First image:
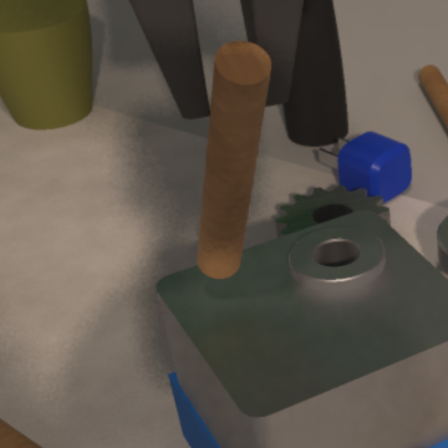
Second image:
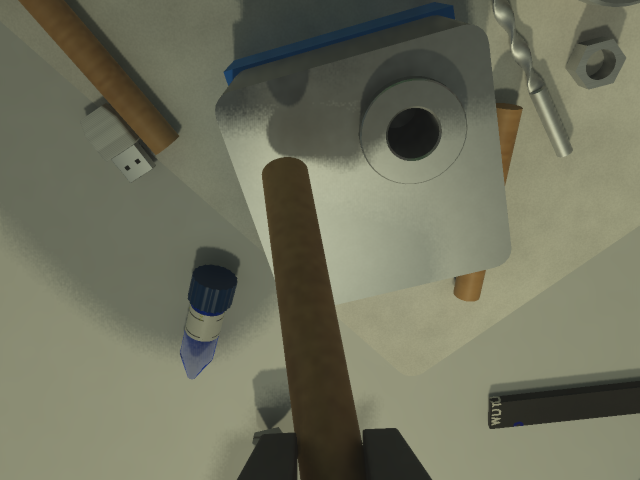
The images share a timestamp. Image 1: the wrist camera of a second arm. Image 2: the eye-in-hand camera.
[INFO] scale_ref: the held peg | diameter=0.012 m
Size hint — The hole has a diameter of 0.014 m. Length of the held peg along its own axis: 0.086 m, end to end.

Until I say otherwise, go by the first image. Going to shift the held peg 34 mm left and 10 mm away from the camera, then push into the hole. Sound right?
Not yet. That move goes the wrong way. Swing the held peg's rear end 10° left and 27° away from the camera, pivoting on its leading end. Move the held peg 34 mm right and 10 mm away from the camera. Then guide it straight in.
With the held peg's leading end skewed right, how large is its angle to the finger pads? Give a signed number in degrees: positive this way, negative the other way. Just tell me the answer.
-7
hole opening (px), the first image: (336, 252)
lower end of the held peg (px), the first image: (218, 260)
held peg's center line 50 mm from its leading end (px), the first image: (231, 158)
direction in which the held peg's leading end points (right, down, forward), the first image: [-0.28, 0.47, 0.84]
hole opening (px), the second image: (413, 134)
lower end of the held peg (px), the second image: (285, 173)
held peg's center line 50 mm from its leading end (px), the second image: (314, 355)
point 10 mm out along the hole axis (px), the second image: (421, 145)
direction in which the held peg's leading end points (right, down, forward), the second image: [-0.16, -0.81, 0.57]
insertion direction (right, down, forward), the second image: [-0.02, -0.46, 0.89]
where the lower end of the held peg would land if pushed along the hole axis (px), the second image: (286, 161)
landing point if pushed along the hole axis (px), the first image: (224, 288)
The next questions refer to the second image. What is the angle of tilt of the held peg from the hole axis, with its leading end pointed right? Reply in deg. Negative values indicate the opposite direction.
-1
